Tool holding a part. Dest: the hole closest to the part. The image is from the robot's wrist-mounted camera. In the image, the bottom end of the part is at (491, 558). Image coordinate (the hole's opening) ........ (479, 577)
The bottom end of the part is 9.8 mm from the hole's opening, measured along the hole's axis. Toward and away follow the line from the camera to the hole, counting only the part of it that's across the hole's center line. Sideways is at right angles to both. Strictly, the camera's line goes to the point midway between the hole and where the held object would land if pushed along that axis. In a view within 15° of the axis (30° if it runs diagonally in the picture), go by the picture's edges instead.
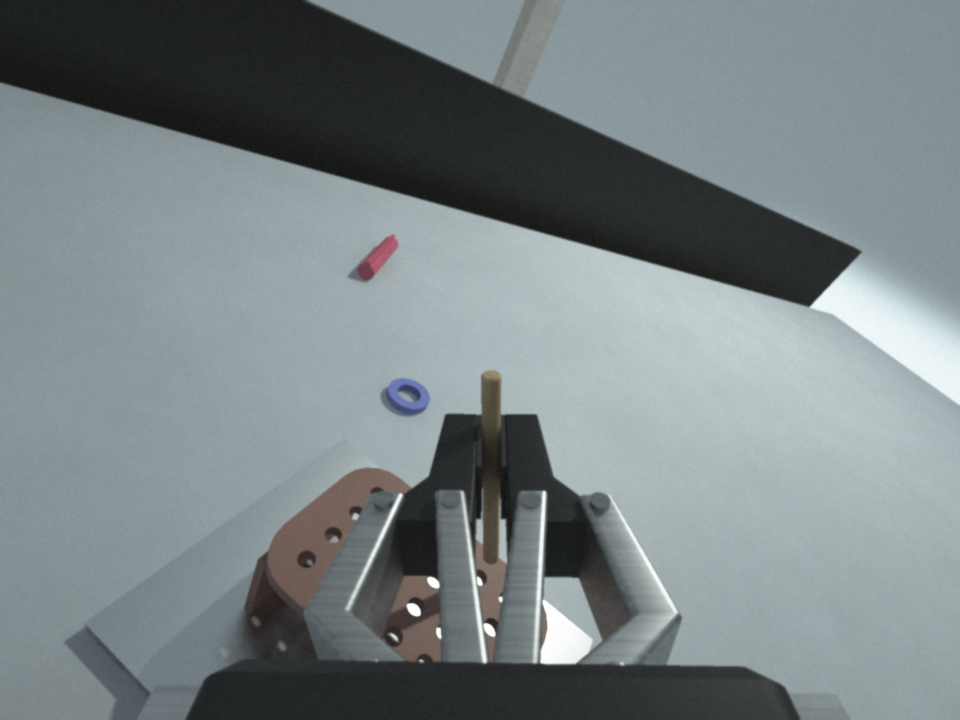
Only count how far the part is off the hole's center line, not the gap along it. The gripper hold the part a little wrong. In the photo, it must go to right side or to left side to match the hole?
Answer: Right side

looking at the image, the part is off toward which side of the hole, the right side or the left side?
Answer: the left side

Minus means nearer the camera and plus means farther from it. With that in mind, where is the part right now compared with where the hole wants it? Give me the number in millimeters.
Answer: +1 mm
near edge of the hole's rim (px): (475, 582)
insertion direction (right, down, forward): [-0.40, 0.75, 0.53]
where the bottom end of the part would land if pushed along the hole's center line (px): (479, 573)
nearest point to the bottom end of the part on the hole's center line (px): (491, 562)
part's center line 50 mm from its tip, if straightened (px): (563, 465)
